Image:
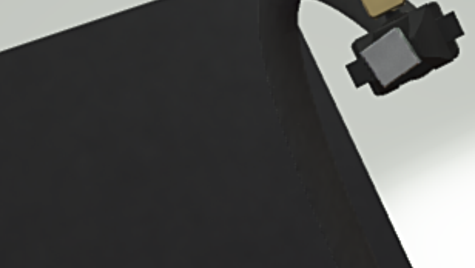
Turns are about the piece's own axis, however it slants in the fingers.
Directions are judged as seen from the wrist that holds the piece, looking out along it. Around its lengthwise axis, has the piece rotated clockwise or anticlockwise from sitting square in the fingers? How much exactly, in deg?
clockwise, 9 degrees

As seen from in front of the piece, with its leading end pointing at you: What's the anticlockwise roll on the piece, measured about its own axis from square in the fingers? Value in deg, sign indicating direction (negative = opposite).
9

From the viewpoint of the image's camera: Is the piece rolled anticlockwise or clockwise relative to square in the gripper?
anticlockwise

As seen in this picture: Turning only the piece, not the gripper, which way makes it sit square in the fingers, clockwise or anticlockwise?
clockwise
